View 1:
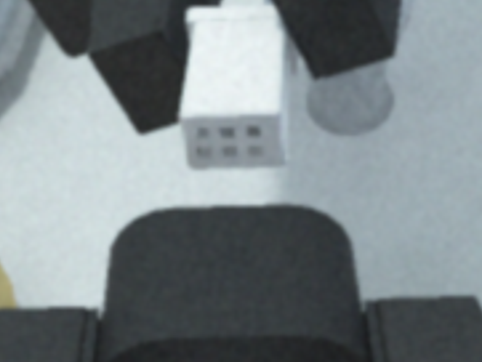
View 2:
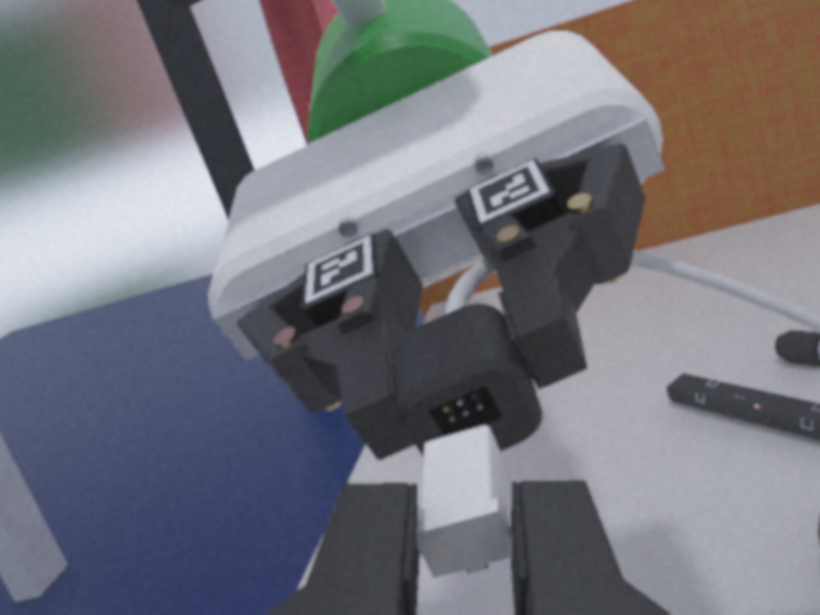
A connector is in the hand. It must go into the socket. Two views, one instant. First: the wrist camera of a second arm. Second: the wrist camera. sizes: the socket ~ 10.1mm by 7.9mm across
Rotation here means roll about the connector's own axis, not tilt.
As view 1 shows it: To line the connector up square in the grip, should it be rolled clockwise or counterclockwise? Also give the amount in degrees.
counterclockwise, 19 degrees
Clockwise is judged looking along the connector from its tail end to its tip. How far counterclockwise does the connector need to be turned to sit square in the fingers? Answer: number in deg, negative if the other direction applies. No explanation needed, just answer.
-19
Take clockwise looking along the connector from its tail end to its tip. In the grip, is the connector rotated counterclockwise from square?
yes
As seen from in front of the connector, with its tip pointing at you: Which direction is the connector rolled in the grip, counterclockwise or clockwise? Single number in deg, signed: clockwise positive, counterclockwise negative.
19
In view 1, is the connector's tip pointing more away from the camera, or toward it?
toward
